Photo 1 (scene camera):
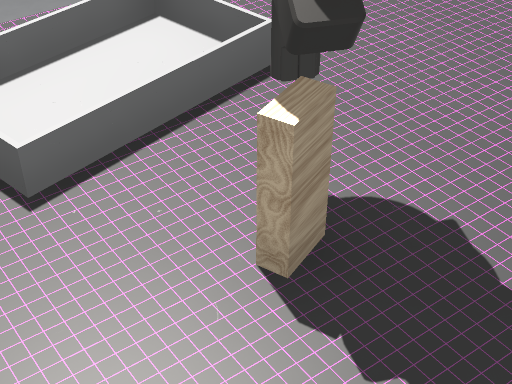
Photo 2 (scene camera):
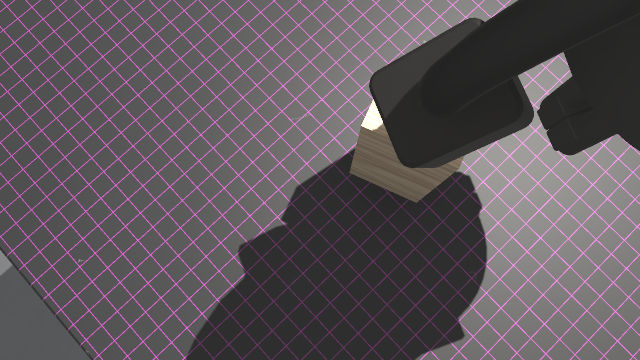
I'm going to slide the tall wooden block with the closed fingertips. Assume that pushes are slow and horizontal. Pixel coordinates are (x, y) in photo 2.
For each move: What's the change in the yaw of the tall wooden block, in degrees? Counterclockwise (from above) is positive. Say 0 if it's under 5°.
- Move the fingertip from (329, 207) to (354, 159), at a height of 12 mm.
-27
